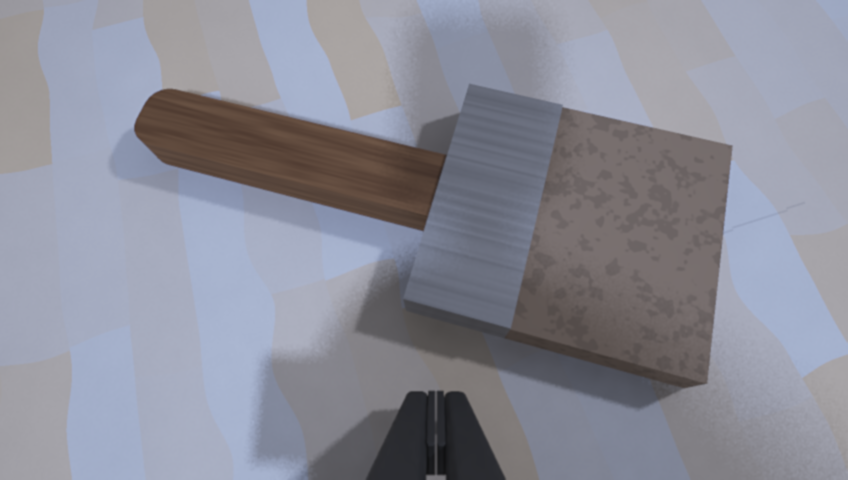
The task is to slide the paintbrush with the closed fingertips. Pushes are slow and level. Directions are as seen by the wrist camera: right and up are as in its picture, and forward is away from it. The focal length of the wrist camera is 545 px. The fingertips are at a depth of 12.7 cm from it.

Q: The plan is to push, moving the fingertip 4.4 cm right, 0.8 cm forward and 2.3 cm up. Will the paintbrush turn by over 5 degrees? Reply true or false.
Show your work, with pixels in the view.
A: The push goes from [436, 403] to [613, 300].
In the view, it goes mostly right.
The center of mass is at [476, 204].
The push's line passes below the center of mass.
Pushing right, below the center of mass, turns it counterclockwise.
Answer: true

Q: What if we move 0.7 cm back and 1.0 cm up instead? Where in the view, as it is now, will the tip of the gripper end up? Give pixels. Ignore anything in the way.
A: [436, 367]

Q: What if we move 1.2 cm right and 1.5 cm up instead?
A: [488, 340]
